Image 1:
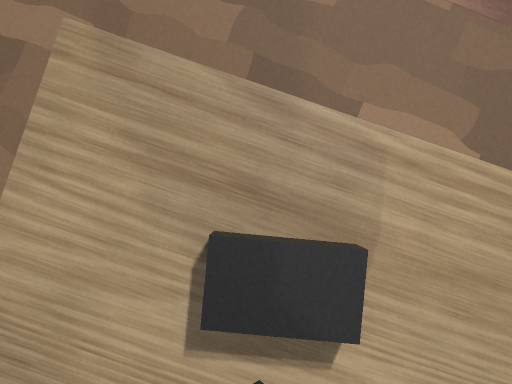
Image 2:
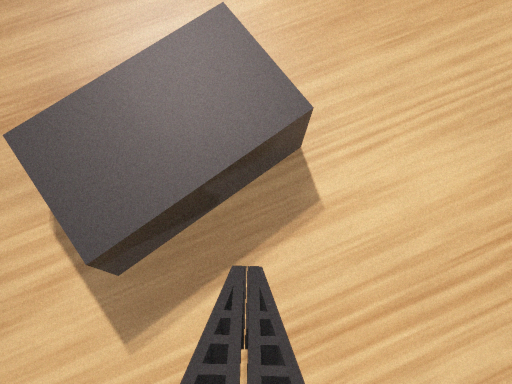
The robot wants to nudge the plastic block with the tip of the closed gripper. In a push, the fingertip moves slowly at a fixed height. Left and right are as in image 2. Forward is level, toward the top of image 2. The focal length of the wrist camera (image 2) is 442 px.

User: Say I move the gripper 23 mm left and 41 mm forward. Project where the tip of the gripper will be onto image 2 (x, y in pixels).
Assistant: [182, 156]

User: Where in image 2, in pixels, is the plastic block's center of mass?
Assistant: [169, 141]

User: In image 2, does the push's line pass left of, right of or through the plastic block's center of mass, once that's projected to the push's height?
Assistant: Through it

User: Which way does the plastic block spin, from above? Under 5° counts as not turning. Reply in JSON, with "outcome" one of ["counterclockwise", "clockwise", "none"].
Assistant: {"outcome": "none"}

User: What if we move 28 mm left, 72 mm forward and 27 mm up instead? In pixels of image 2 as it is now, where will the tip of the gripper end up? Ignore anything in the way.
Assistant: [159, 35]

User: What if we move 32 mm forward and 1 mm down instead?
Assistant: [247, 183]

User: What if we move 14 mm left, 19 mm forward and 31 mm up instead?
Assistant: [196, 195]

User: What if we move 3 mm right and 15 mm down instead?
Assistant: [255, 279]
